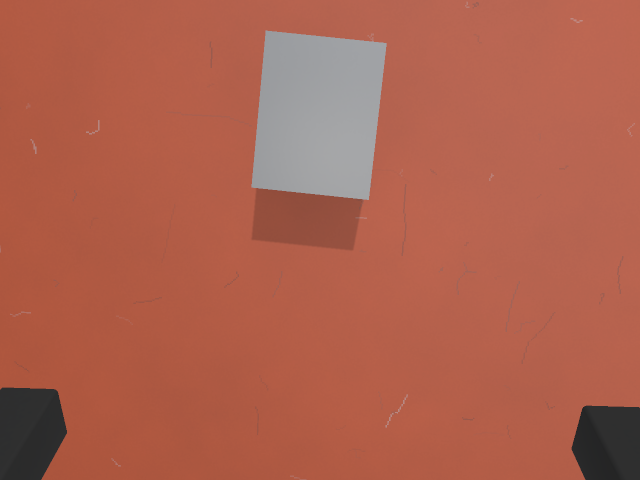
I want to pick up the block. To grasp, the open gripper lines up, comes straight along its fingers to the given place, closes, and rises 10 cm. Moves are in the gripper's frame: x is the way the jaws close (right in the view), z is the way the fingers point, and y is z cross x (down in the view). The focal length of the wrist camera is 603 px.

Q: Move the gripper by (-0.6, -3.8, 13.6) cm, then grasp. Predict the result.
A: It's held firmly, and lifts cleanly.

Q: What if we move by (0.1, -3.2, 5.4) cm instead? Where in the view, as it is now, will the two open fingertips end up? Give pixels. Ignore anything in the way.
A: (146, 115) and (520, 124)

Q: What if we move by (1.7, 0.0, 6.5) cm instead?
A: (239, 231) and (554, 239)

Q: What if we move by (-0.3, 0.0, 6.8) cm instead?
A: (162, 223) and (470, 231)
